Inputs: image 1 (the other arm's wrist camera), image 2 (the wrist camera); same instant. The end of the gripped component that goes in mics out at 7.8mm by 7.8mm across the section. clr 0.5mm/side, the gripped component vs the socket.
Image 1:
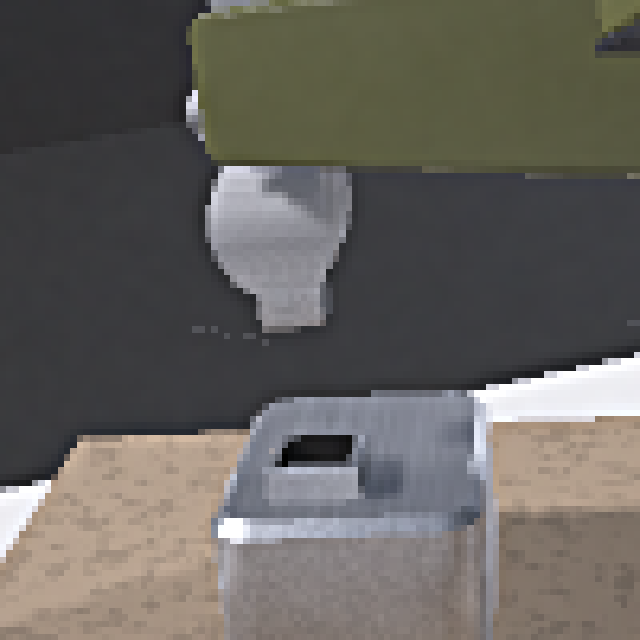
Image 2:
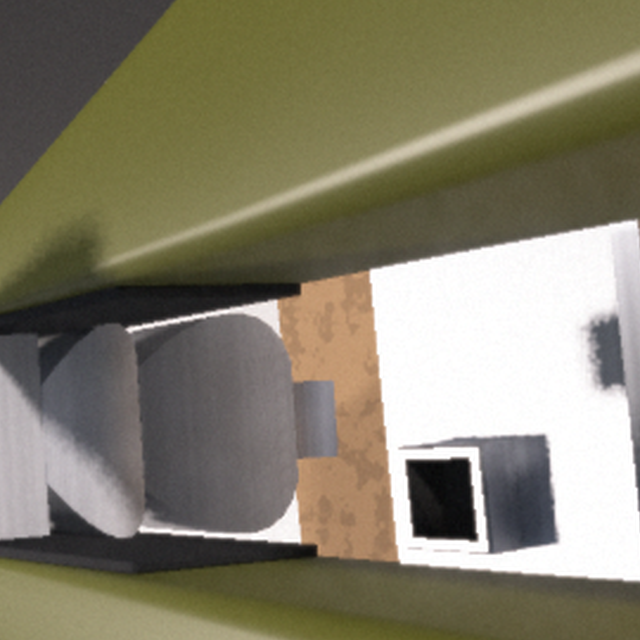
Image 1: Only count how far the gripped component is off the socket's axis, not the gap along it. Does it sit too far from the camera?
Yes.

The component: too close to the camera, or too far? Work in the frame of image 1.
Too far

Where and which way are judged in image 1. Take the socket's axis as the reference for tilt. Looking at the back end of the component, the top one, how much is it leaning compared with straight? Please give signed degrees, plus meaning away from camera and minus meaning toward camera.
+2.7°

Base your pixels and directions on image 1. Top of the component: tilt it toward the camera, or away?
Toward

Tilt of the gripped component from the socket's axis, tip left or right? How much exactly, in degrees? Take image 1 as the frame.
Right, 1.5 degrees

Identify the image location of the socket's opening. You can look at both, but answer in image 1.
(317, 449)

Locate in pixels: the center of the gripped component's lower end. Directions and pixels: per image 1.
(297, 319)

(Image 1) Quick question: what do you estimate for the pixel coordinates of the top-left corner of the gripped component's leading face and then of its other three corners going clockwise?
(272, 313), (330, 308), (323, 326), (262, 331)

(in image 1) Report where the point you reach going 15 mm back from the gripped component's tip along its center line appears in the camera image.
(282, 206)

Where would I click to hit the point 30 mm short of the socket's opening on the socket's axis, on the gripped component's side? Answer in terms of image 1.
(294, 219)

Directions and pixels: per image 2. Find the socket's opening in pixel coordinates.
(440, 499)

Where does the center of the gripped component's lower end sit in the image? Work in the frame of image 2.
(311, 419)

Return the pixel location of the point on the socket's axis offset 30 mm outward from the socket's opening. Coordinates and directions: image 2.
(211, 532)

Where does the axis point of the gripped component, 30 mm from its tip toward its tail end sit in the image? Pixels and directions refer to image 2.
(60, 433)

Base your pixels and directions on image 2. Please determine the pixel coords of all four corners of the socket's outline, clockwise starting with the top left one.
(404, 458), (470, 457), (479, 542), (412, 538)

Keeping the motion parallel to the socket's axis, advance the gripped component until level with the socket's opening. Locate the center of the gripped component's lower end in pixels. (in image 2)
(412, 408)

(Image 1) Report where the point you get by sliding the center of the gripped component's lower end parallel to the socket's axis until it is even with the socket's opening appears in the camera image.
(307, 420)

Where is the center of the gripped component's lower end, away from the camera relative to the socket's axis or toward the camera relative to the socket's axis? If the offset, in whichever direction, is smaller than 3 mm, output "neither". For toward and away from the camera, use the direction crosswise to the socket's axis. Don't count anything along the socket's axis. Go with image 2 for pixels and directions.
neither

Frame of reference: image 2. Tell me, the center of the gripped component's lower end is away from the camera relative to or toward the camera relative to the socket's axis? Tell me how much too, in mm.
Away, 1.7 mm

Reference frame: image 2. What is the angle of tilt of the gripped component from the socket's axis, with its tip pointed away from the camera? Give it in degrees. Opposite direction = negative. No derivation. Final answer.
-1.8

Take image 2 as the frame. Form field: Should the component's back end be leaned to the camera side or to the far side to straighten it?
The back end should be leaned 1.8° to the camera side.
